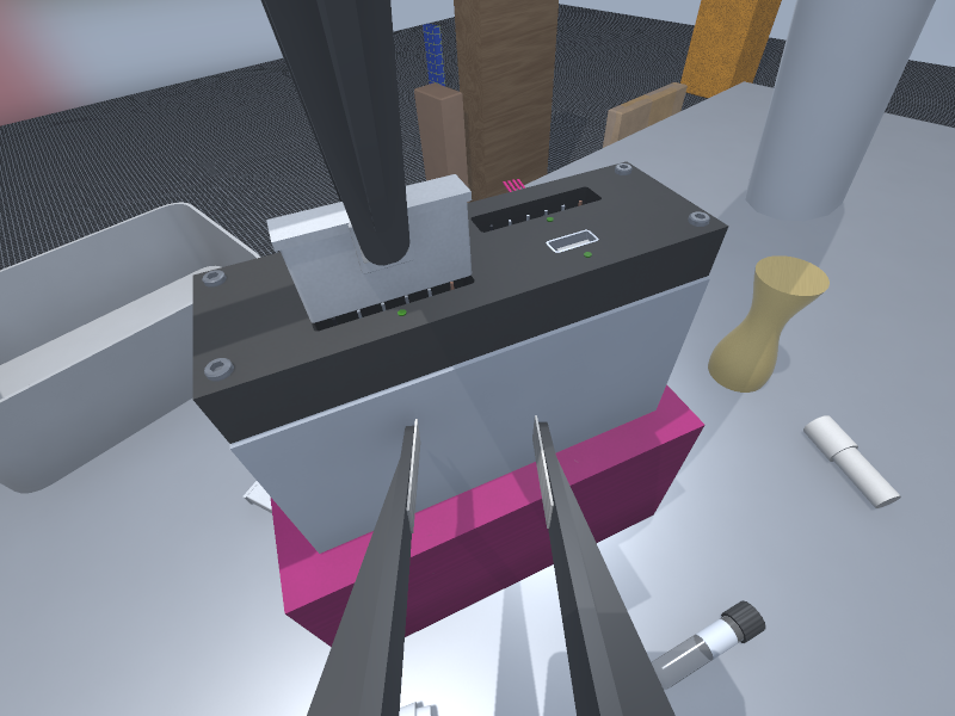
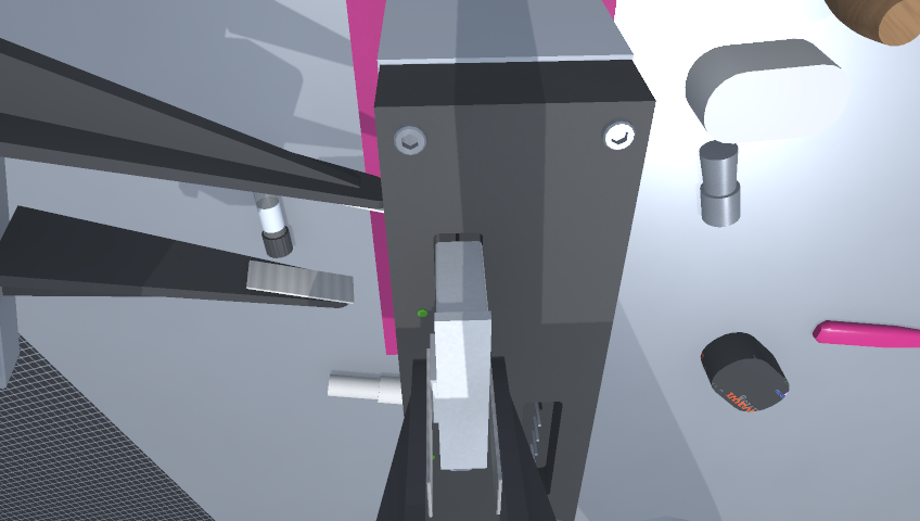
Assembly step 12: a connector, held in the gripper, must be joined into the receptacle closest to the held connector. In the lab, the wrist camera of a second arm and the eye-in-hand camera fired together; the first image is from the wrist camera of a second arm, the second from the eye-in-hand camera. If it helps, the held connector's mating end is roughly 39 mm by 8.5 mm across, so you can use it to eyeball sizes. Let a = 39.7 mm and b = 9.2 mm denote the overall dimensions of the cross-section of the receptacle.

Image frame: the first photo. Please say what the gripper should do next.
It's lined up and straight, so guide it straight in.

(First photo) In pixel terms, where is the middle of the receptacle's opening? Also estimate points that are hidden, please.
(393, 295)

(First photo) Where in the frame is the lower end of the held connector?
(390, 288)

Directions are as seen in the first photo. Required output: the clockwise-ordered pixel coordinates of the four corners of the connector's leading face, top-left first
(305, 302), (460, 257), (473, 275), (311, 324)

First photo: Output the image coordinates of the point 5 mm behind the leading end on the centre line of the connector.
(386, 271)

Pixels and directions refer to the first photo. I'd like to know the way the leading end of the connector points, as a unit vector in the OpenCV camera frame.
[0.05, 0.68, 0.74]

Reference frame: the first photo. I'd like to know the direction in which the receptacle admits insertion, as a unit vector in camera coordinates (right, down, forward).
[0.05, 0.68, 0.74]

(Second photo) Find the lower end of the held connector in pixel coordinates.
(459, 317)

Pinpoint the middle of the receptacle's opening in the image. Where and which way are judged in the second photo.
(458, 311)

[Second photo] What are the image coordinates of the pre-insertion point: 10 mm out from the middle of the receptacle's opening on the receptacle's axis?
(460, 347)

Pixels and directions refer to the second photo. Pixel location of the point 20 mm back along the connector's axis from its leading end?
(463, 396)

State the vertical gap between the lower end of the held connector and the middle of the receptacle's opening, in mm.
2 mm

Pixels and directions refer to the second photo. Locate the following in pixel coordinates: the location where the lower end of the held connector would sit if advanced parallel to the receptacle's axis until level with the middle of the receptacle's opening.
(459, 310)

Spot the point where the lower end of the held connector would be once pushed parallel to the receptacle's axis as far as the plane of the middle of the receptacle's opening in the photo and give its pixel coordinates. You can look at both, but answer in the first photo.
(392, 295)
